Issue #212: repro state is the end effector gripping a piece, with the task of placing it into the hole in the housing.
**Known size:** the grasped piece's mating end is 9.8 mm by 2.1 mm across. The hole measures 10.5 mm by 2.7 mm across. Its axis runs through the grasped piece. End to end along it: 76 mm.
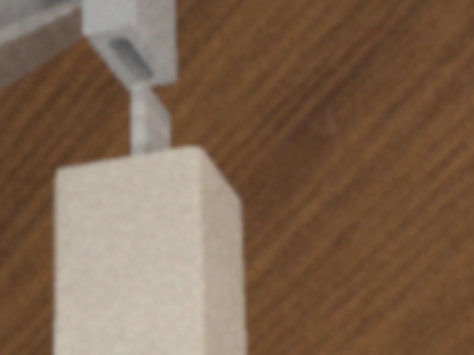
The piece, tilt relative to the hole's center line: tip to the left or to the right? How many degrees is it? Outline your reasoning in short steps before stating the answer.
Tip at [150, 101]
30 mm back along its center line: [154, 336]
If it were straight, that would be at [153, 335]
The difference has a component of 1.0 px to the right
At about 8.25 px/mm, that's 1.0 / 8.25 = 0.1 mm
Its back end leans asin(0.1 / 30) = 0° that way
Final answer: 0°

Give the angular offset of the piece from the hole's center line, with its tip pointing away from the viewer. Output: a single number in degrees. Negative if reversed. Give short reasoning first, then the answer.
Tip at [150, 101]
30 mm back along its center line: [154, 336]
If it were straight, that would be at [153, 335]
The difference has a component of 0.6 px away from the viewer
At about 2.09 px/mm, that's 0.6 / 2.09 = 0.3 mm
Its back end leans asin(0.3 / 30) = 1° that way, so its tip points toward the viewer
Final answer: -1

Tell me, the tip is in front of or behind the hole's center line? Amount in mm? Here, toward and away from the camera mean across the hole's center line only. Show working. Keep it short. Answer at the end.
Tip at [150, 101], hole at [131, 59]
Gap along the axis ≈ 5.5 mm
Pushed straight in, it lands at [150, 59]
Its miss has a component of 0.1 px away from the viewer
Scale that way ≈ 4.32 px/mm
Offset = 0.1 / 4.32 = 0.0 mm
Final answer: 0.0 mm

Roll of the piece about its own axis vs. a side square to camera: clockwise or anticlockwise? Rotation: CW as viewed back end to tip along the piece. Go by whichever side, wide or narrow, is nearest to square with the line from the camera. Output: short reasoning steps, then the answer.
Across its tip, its midline runs from [143, 102] to [158, 99]
Square to the camera, that would run from [143, 101] to [158, 101]
So it's rolled about 20° anticlockwise
Final answer: anticlockwise
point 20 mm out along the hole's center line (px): [132, 212]
